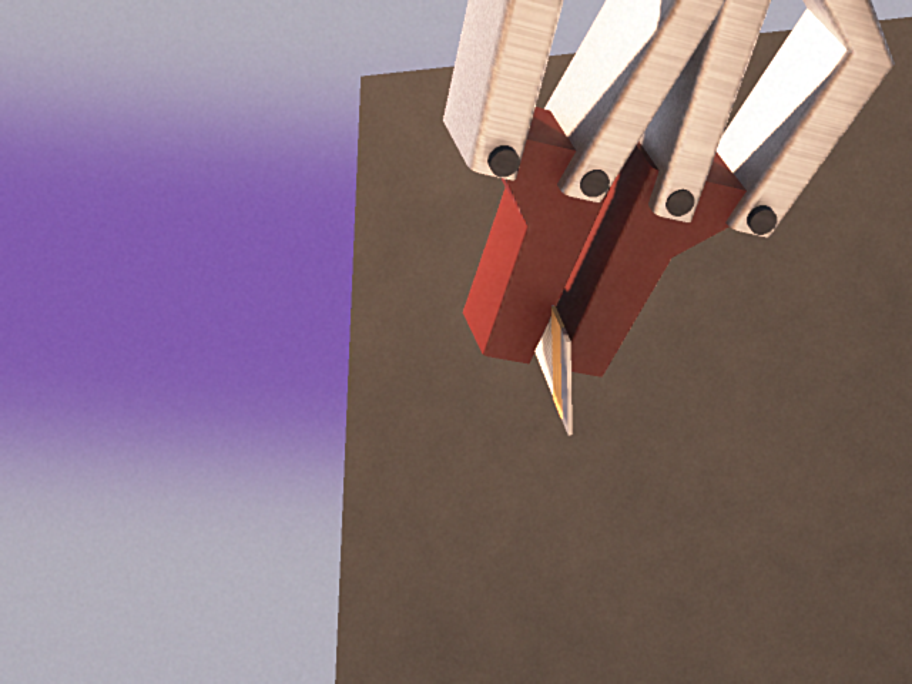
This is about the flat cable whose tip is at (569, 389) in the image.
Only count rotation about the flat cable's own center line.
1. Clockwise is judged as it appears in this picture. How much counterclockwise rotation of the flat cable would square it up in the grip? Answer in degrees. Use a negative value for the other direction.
-24
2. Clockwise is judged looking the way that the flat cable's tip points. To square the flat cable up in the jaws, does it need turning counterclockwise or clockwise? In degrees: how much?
Counterclockwise, 24°
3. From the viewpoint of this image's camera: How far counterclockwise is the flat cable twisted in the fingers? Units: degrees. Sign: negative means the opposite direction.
24
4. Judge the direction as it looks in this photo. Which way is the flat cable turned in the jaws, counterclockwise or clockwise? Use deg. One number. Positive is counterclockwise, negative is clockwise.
24
